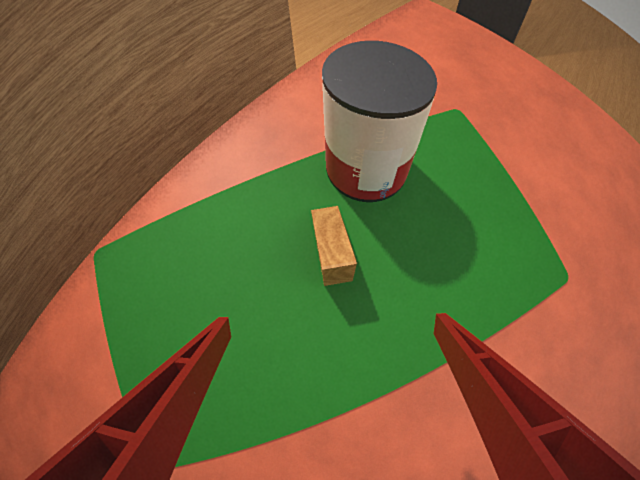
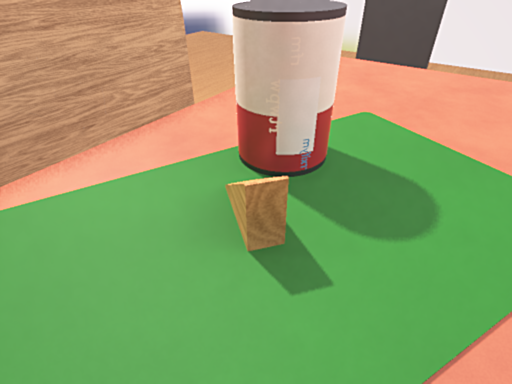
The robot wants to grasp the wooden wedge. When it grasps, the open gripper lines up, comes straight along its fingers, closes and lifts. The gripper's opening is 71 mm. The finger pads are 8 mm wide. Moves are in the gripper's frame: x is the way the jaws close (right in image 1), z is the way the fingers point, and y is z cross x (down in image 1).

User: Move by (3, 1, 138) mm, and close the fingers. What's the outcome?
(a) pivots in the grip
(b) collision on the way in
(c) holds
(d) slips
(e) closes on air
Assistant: c

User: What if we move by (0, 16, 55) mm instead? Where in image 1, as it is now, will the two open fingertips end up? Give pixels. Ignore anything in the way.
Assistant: (263, 303) and (400, 301)

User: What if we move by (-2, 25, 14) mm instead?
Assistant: (243, 362) and (414, 360)
